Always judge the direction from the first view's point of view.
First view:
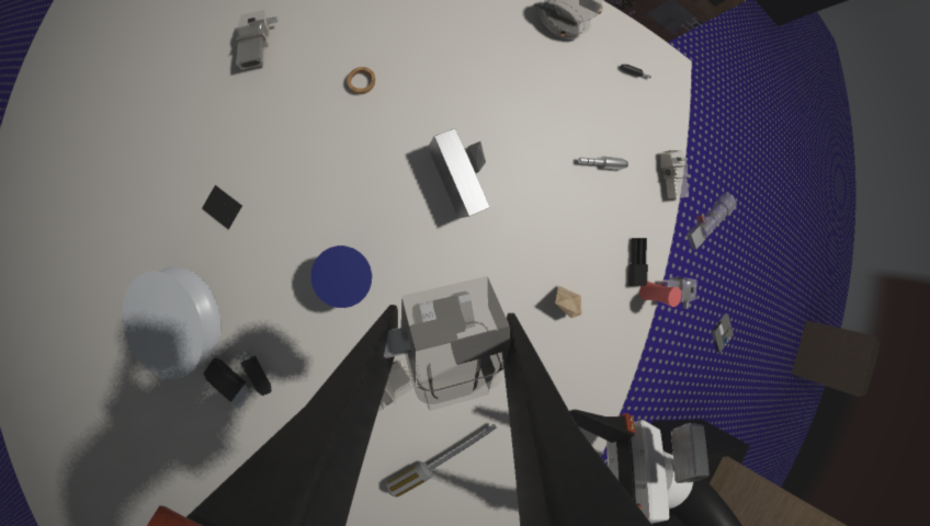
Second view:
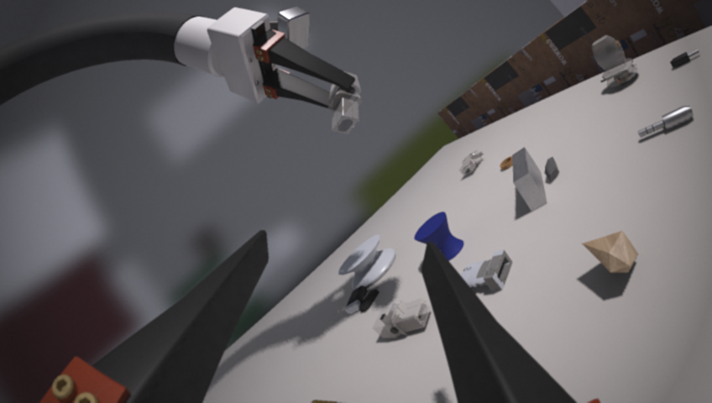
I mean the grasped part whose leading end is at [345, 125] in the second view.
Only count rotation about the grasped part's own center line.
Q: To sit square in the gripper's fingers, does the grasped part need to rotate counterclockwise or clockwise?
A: clockwise
